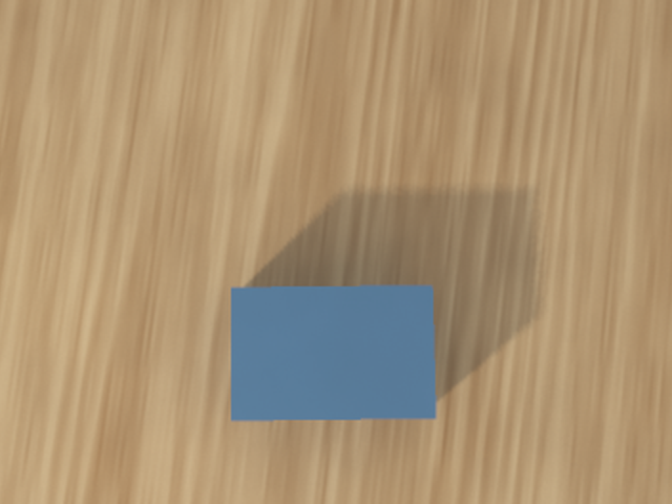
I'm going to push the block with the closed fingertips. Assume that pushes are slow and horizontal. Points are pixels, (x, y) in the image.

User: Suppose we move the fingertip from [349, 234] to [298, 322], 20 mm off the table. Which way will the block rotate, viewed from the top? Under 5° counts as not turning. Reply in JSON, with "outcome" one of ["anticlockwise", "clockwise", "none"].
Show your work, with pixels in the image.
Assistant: In the image, it goes mostly down.
The center of mass is at [330, 353].
The push's line passes left of the center of mass.
Pushing down, left of the center of mass, turns it counterclockwise.
Answer: {"outcome": "anticlockwise"}
